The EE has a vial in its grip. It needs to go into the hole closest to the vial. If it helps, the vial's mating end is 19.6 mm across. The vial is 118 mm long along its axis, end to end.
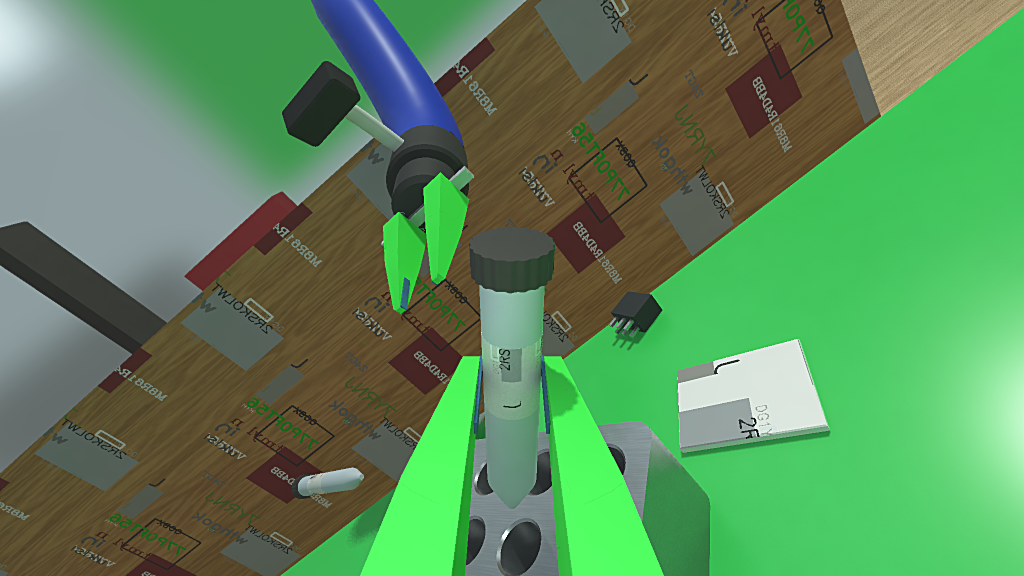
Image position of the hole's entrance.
(518, 546)
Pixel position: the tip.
(511, 503)
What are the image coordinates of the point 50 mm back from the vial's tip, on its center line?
(511, 416)
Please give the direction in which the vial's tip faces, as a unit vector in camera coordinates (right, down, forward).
[0.00, 0.87, 0.49]
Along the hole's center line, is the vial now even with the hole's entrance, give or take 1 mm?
no
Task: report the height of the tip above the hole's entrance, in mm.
16.0 mm
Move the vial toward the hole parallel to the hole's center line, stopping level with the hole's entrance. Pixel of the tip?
(534, 522)
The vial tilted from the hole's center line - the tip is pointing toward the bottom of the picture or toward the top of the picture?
down
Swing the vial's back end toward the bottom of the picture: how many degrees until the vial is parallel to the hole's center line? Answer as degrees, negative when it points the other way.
26
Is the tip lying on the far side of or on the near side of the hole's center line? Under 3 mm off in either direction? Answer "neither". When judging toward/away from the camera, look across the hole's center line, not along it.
neither
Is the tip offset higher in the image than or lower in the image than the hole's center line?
higher
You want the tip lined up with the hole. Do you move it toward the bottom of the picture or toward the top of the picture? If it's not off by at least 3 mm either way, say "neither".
down
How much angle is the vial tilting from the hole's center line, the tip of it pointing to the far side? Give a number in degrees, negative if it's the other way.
29
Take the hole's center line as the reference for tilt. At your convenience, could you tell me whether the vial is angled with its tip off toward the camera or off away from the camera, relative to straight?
Away
